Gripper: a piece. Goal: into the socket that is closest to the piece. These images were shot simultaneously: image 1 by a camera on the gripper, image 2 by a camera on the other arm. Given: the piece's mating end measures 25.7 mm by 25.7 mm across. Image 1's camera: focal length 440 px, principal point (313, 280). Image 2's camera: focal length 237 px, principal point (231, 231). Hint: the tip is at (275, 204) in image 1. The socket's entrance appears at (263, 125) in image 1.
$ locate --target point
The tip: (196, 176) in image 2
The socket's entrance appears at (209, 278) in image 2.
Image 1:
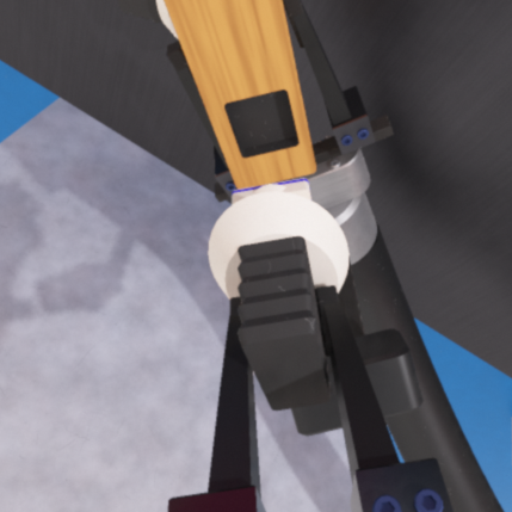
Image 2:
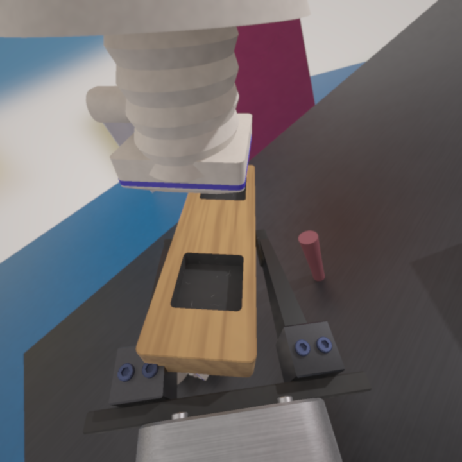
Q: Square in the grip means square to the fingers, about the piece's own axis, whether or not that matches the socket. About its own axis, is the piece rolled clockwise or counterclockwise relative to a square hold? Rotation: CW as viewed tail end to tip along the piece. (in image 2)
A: counterclockwise
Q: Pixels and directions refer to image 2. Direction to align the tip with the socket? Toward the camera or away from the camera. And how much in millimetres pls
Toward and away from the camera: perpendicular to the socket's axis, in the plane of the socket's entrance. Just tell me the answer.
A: away, 3 mm
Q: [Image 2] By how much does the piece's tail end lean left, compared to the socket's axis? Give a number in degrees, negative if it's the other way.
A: +1
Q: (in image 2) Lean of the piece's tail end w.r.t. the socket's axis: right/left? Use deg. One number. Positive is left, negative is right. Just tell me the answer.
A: +1
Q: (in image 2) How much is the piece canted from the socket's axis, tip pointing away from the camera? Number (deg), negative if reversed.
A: 0
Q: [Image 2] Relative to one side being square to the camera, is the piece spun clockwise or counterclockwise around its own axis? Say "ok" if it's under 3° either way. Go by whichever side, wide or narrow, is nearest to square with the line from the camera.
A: clockwise
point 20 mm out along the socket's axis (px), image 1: (266, 152)
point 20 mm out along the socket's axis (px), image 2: (205, 245)
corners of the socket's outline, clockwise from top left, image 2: (184, 252), (243, 255), (241, 311), (169, 307)
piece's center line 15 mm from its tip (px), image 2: (187, 113)
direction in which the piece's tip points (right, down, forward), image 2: [0.03, 0.72, 0.69]
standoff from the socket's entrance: 49 mm
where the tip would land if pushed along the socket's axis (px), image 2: (210, 285)
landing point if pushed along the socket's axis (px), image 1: (266, 132)
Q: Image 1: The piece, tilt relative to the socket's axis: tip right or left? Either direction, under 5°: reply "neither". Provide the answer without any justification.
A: neither
